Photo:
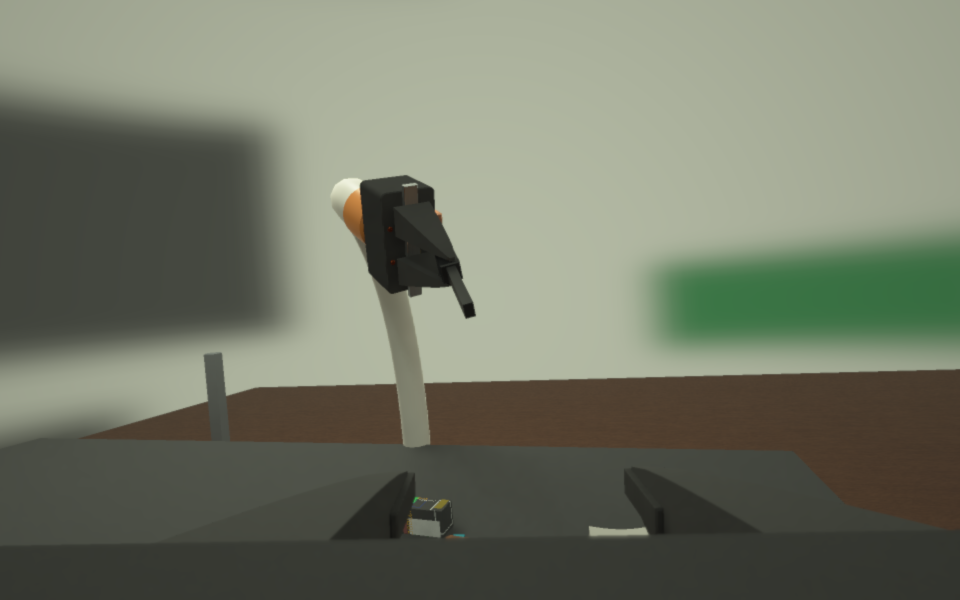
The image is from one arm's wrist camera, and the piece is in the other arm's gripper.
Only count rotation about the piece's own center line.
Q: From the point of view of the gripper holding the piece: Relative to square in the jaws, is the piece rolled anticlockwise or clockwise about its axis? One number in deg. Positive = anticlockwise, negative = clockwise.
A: -11.0
